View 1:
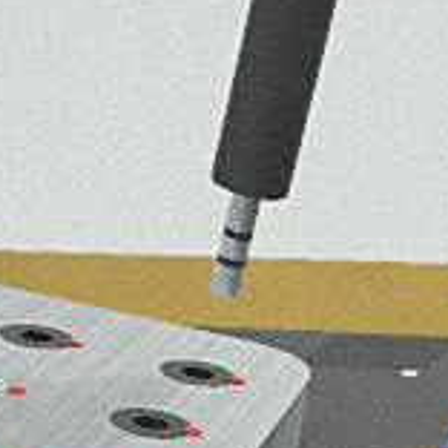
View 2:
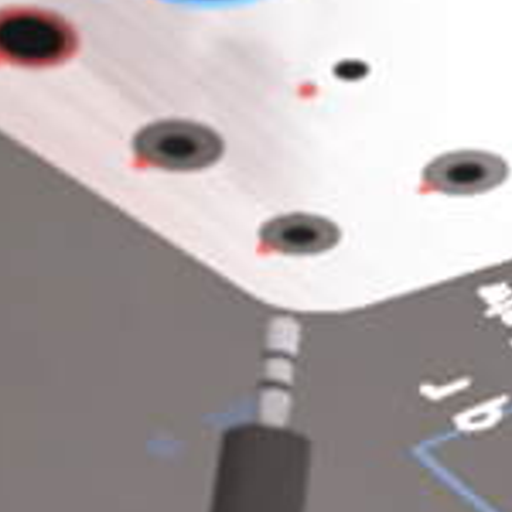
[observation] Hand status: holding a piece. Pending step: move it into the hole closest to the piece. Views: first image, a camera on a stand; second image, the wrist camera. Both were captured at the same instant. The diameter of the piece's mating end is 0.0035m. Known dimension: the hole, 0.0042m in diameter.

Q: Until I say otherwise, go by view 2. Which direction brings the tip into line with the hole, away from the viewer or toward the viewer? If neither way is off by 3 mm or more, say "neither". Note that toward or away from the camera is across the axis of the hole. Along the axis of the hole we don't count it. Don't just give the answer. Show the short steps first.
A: View 2: tip at [284, 322], hole at [299, 234]
View 1: tip at [223, 294], hole at [198, 373]
Let g be the gap along the axis, d the offset away from view 2's camera, and s the offset to the right in view 2
s ≈ -1.6 mm
In view 2 it looks 9.3 mm out along the axis: 0.85 g + 0.52 d = 9.3
In view 1 it looks 1.5 mm across the axis (right is positive): 0.75 d - 0.66 s = 1.5
Solving: g = 10.6 mm, d = 0.6 mm
=> neither
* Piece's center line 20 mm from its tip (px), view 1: [261, 136]
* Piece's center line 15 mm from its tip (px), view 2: [265, 451]
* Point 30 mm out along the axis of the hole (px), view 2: [297, 491]
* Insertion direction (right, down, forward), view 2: [0.03, -0.87, 0.49]
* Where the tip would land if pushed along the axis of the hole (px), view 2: [285, 237]
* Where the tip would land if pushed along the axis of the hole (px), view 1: [210, 377]
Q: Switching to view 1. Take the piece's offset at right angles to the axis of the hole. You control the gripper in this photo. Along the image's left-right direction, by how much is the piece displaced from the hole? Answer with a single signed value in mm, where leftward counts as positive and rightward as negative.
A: -1.5 mm
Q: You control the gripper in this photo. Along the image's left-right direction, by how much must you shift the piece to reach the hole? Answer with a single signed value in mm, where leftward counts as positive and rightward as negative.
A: +1.5 mm
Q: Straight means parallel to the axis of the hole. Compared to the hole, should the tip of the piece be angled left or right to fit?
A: Right.
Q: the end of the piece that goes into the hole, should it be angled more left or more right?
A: right
